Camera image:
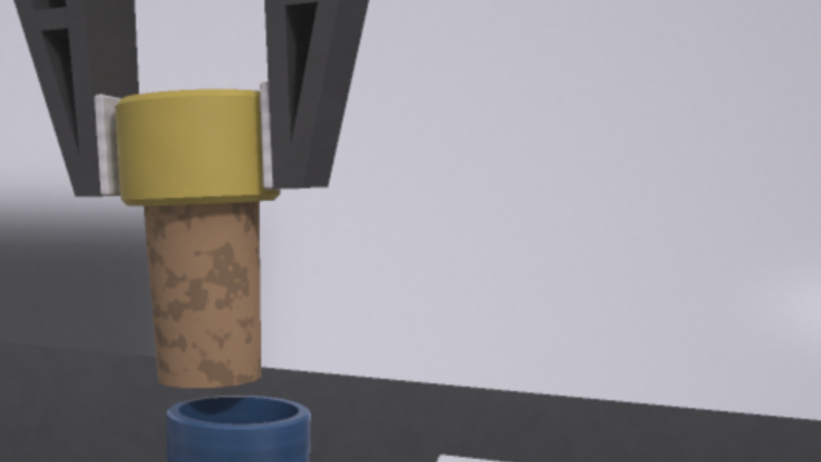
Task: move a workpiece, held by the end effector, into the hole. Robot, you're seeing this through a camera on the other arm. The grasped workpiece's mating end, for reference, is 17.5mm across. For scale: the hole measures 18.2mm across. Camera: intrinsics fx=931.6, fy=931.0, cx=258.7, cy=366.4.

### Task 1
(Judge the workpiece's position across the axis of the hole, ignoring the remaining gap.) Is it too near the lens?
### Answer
No

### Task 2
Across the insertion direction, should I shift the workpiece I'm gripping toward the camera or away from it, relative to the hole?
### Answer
I should shift it toward the camera.

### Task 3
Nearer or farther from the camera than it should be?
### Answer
farther

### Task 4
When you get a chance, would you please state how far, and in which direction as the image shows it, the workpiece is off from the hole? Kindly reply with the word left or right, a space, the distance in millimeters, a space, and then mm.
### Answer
left 4.5 mm

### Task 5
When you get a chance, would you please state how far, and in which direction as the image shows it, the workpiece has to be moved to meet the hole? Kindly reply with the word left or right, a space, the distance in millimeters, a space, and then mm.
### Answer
right 4.5 mm

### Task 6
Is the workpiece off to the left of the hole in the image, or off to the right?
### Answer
It's off to the left.

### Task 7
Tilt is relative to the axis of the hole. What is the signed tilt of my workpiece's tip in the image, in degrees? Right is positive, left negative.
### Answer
3°

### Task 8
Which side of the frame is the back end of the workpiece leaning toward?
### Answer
Left

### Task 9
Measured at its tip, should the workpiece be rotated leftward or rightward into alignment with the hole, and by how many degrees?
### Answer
Leftward, 3°
